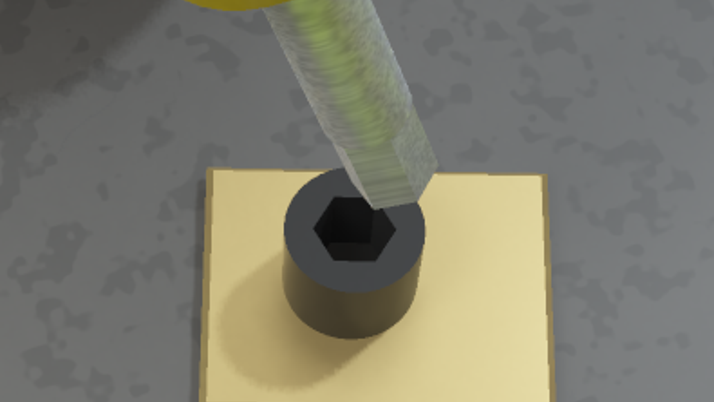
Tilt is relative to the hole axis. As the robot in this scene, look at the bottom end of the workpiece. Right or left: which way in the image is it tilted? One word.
right
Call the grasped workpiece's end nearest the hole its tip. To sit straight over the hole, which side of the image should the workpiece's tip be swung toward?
Left
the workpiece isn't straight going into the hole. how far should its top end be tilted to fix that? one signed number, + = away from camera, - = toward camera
-3°
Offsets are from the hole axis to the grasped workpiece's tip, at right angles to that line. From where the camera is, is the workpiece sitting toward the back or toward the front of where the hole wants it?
front
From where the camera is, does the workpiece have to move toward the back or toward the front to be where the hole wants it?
back
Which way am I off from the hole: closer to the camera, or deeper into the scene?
Closer to the camera.
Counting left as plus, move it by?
3 mm
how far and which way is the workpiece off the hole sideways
3 mm right
